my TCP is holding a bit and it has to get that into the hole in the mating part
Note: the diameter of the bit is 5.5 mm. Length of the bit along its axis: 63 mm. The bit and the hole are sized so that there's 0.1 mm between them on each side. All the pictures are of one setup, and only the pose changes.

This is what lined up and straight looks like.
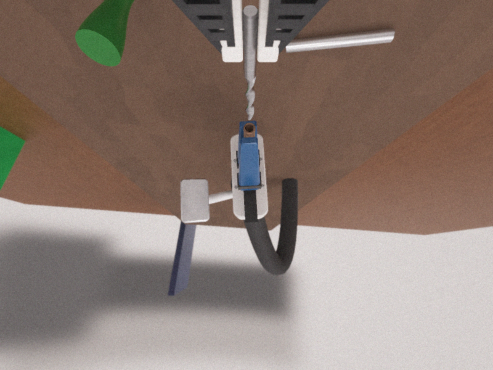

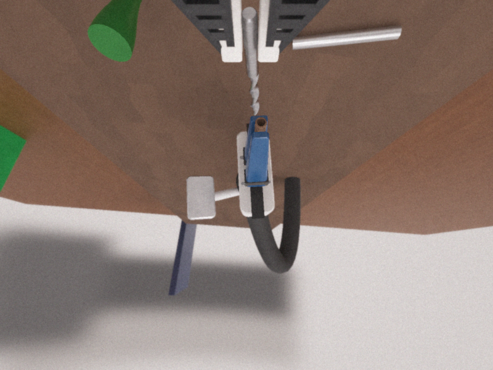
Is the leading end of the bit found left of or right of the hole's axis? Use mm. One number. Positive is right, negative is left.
-4.5
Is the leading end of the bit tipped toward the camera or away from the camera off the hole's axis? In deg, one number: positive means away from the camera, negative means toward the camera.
4
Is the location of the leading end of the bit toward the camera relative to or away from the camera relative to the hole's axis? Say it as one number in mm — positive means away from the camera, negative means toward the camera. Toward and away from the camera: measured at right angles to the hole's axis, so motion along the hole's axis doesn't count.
-1.5
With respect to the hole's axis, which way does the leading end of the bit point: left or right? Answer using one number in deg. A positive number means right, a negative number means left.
3
